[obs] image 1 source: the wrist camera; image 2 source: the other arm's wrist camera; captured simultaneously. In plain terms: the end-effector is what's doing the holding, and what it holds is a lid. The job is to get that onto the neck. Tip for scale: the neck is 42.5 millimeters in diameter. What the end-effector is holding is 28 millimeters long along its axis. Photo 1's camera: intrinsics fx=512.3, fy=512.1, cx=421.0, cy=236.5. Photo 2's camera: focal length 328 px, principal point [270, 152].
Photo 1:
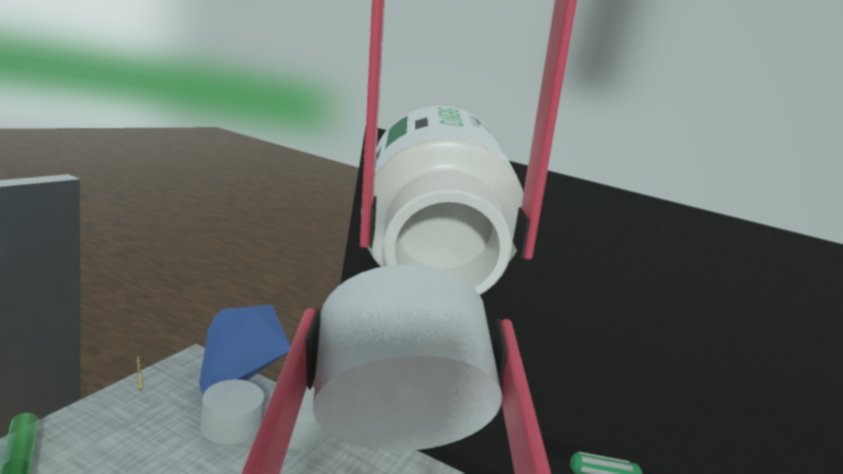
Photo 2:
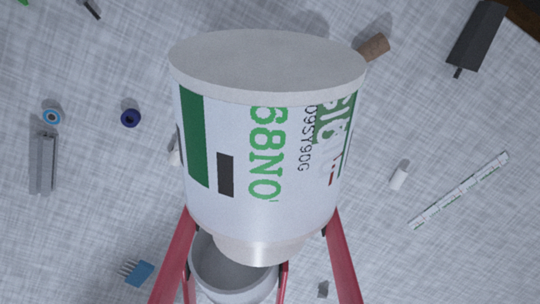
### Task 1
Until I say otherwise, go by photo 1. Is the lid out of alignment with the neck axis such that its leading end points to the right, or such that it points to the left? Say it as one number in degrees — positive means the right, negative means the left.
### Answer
-3
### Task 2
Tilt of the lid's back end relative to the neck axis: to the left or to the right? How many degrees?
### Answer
Right, 3°
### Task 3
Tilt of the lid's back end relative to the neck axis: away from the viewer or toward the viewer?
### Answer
Away
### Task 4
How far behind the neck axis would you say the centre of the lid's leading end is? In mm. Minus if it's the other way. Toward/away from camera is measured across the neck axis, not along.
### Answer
9
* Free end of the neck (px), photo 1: [447, 250]
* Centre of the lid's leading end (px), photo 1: [403, 319]
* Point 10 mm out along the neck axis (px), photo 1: [449, 265]
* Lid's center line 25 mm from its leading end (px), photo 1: [407, 397]
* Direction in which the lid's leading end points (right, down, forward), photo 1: [-0.07, -0.69, 0.72]
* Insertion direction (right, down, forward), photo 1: [-0.01, -0.44, 0.90]
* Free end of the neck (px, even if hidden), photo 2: [259, 228]
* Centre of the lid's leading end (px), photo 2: [233, 247]
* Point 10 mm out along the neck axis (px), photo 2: [258, 243]
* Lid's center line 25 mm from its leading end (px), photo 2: [238, 264]
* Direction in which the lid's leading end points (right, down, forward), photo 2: [-0.04, -0.64, -0.77]
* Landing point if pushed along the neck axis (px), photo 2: [232, 210]
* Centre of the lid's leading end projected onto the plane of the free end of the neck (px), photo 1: [405, 275]
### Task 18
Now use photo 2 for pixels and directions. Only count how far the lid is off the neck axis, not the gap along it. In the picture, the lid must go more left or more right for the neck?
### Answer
More right
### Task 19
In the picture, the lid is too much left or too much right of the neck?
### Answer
Too much left
